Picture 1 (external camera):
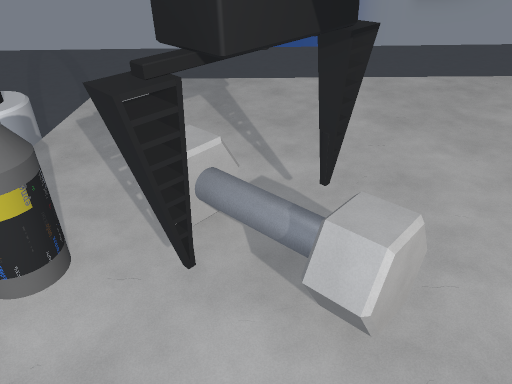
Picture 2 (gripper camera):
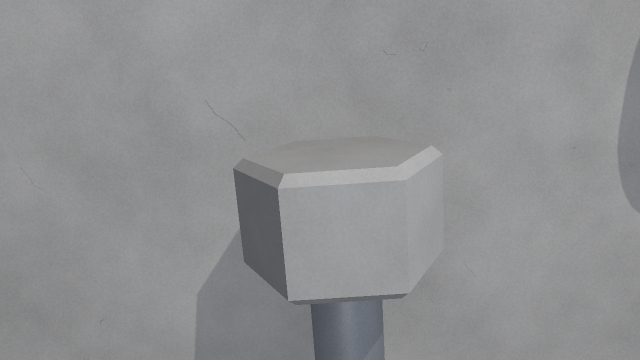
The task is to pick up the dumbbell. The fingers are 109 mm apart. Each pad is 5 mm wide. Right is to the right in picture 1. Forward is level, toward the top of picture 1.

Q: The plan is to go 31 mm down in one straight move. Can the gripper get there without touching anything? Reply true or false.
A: false
